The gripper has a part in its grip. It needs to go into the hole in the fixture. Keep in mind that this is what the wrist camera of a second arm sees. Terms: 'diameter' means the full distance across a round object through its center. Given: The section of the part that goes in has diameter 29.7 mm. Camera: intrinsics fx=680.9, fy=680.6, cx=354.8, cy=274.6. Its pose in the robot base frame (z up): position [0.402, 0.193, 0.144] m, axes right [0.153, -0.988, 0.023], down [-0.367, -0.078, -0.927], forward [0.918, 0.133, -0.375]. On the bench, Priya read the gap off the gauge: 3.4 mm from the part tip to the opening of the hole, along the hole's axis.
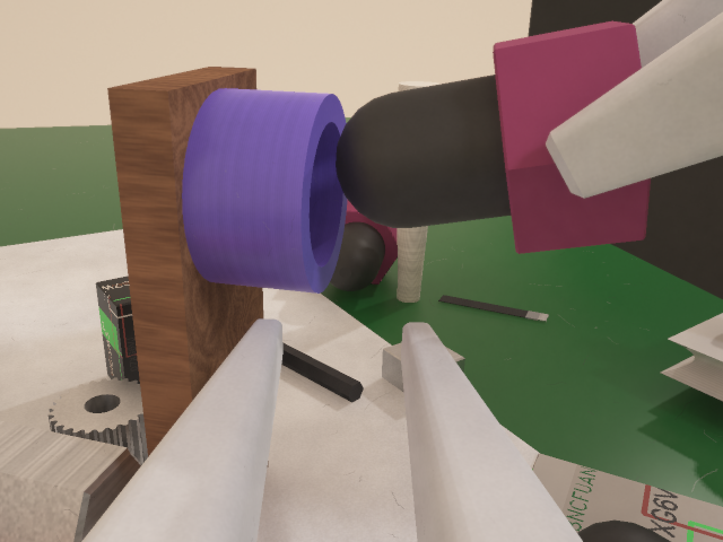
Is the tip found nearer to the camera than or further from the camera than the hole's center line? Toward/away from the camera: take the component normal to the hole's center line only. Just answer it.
nearer

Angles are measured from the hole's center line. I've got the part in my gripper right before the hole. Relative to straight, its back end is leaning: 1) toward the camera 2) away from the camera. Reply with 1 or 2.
1

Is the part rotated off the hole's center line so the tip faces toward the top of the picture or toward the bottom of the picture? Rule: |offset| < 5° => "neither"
down

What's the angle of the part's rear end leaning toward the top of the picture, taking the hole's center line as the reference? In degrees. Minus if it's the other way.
12

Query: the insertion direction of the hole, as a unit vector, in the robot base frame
[0.05, 1.00, 0.00]

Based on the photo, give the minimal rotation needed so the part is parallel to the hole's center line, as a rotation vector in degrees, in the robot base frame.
[12, -1, -1]

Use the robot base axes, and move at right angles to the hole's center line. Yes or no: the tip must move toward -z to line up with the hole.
yes

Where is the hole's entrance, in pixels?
(328, 195)

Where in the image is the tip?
(339, 170)

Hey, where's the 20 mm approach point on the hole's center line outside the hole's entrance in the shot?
(412, 202)

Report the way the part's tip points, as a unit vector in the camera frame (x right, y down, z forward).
[-0.96, 0.11, 0.24]

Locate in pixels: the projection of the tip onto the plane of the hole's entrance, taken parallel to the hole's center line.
(324, 169)

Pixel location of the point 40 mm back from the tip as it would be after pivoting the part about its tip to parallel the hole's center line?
(521, 183)
